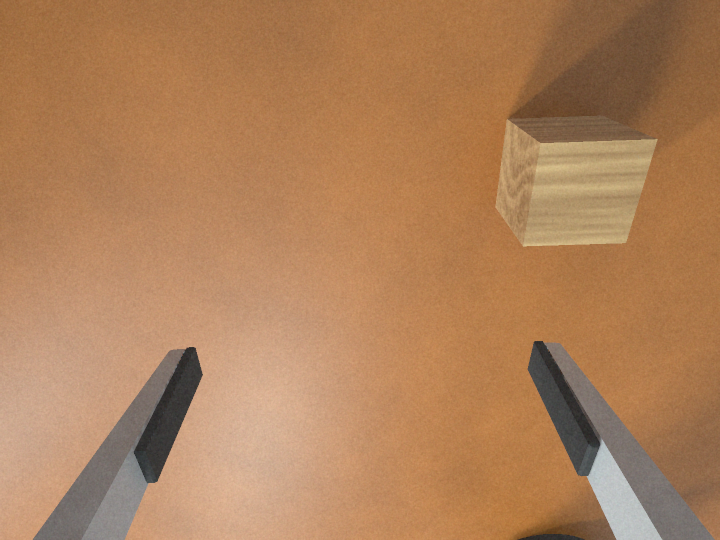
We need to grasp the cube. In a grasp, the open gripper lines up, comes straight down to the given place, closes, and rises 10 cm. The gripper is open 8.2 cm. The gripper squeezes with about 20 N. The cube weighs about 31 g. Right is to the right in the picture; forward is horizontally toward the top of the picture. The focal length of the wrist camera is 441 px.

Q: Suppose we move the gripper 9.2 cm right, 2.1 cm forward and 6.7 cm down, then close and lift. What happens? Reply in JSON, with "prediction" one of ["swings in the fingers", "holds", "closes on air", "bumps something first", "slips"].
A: {"prediction": "holds"}

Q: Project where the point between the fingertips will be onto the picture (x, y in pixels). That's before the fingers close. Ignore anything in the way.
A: (621, 184)

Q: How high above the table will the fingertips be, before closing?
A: 2.8 cm

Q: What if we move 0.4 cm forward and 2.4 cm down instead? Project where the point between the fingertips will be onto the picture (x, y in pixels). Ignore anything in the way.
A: (363, 291)

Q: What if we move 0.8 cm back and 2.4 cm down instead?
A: (363, 325)
